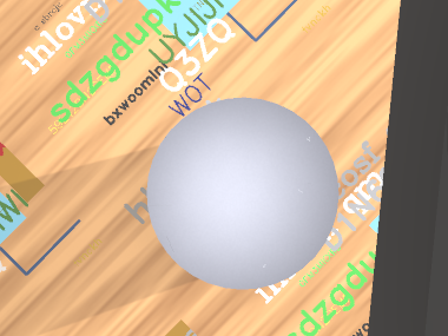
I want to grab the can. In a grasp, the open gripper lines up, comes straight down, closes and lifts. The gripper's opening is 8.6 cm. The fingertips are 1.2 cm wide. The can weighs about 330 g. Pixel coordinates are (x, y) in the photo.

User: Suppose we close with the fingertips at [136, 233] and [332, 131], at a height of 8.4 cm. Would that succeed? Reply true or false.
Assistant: true
